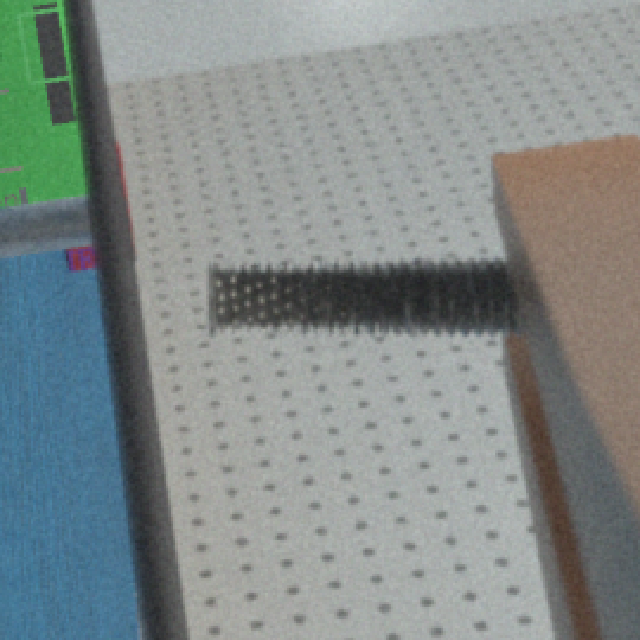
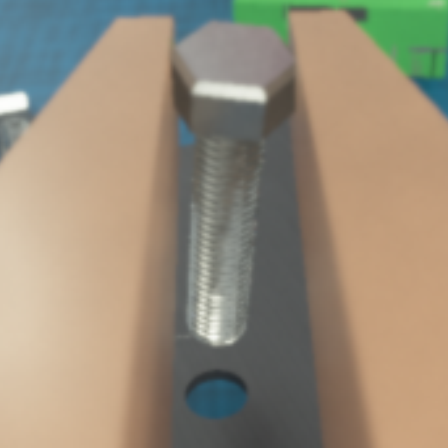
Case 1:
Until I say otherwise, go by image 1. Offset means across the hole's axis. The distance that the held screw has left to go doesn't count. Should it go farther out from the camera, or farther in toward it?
Farther in toward the camera, 3.6 mm.
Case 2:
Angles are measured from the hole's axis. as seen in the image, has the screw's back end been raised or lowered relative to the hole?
it's been lowered.
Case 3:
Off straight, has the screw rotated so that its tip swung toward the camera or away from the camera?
Away from the camera
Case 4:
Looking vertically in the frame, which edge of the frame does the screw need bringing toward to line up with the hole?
The bottom edge
